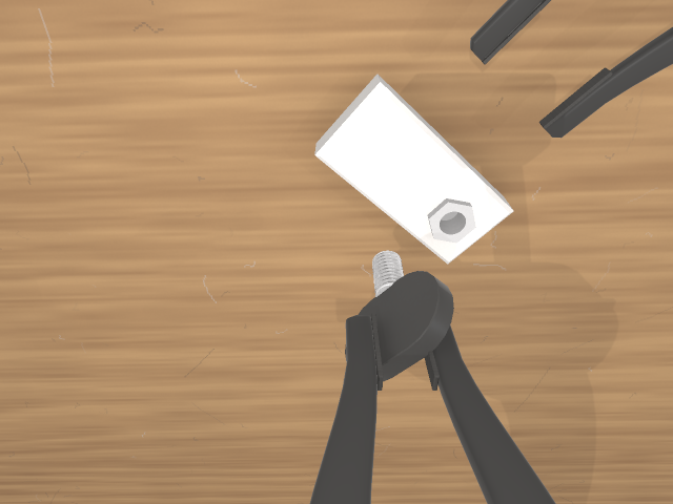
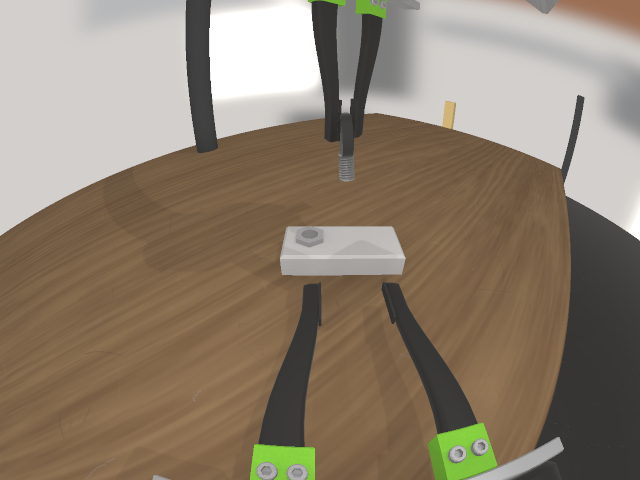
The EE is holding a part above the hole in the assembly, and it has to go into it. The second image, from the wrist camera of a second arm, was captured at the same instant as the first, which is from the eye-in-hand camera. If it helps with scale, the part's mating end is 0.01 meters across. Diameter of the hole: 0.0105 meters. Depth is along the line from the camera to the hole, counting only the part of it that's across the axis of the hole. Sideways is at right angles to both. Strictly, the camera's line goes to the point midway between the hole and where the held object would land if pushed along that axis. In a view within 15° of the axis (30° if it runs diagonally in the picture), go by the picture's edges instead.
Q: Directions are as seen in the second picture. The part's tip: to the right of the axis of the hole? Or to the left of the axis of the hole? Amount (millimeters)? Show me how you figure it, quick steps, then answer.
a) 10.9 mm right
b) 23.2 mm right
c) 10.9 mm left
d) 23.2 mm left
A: Tip at (346, 179), hole at (309, 234)
Gap along the axis ≈ 30.0 mm
Pushed straight in, it lands at (345, 219)
Its miss has a component of 35.2 px right
Scale that way ≈ 1.52 px/mm
Offset = 35.2 / 1.52 = 23.2 mm
Answer: b
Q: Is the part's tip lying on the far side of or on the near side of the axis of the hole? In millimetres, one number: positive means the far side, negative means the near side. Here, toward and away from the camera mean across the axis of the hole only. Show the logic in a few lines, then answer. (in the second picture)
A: The second picture: tip at (346, 179), hole at (309, 234)
The first picture: tip at (386, 261), hole at (452, 223)
Let g be the gap along the axis, d the offset away from the second picture's camera, and s the offset to the right in the second picture
s ≈ 23.2 mm
In the second picture it looks 33.9 mm out along the axis: 0.83 g + 0.55 d - 0.05 s = 33.9
In the first picture it looks -24.6 mm across the axis (right is positive): -0.94 d - 0.33 s = -24.6
Solving: g = 30.3 mm, d = 18.0 mm
Answer: 18.0
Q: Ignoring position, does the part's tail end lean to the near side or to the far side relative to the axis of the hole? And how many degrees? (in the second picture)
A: Far side, 4 degrees
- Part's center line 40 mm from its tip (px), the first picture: (399, 357)
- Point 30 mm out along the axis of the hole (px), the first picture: (472, 267)
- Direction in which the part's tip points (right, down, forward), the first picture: [0.00, -0.63, 0.78]
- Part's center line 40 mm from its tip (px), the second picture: (344, 116)
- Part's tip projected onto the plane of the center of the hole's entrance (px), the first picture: (379, 217)
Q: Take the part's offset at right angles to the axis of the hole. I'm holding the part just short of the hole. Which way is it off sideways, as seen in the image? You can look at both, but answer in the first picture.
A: Left.
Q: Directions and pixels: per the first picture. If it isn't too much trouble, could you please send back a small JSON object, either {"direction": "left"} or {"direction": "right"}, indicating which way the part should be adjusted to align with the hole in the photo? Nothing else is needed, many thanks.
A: {"direction": "right"}
